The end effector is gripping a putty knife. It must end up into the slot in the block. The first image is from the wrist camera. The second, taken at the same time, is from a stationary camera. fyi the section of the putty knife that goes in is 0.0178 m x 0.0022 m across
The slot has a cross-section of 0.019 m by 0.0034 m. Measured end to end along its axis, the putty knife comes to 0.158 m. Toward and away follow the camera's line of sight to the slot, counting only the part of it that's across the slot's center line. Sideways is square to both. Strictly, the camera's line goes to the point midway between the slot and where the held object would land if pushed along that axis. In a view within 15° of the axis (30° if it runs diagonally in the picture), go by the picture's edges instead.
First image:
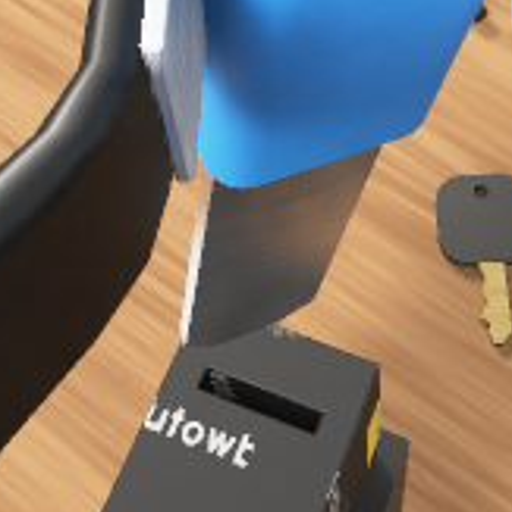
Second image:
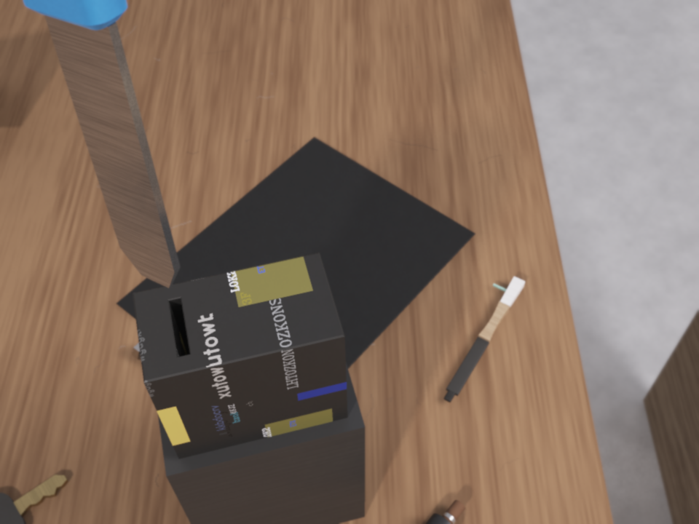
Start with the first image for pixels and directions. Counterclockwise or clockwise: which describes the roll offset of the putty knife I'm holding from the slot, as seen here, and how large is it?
Counterclockwise, 43.7°.
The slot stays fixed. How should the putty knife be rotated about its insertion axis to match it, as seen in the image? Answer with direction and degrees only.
clockwise 43.7 degrees
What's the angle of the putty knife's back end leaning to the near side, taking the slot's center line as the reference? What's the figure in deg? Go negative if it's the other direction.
+6.5
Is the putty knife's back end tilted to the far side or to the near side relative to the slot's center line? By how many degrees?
6.5 degrees to the near side
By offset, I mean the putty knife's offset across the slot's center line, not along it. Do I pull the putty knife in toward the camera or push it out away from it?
Pull it in toward the camera, 1.9 mm.
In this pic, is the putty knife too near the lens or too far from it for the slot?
Too far
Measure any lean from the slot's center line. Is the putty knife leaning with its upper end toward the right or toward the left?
Its upper end is leaning toward the right.
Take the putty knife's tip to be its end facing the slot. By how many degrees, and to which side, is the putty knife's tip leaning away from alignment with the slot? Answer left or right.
7.6 degrees, left
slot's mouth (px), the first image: (260, 399)
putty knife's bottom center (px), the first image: (243, 331)
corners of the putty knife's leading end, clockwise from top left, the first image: (209, 339), (273, 315), (276, 323), (212, 347)
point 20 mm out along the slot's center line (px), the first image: (251, 355)
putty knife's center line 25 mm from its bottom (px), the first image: (260, 275)
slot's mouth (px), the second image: (178, 326)
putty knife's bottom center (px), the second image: (156, 280)
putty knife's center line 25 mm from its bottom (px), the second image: (133, 203)
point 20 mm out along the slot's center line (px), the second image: (164, 285)
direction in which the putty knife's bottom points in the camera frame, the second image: [0.05, 0.72, 0.70]
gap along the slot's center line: 24.6 mm
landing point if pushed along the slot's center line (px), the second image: (174, 331)
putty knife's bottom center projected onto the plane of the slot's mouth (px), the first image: (255, 387)
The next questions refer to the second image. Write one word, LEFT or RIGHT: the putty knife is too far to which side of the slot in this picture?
LEFT
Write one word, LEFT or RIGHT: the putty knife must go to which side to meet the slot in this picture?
RIGHT
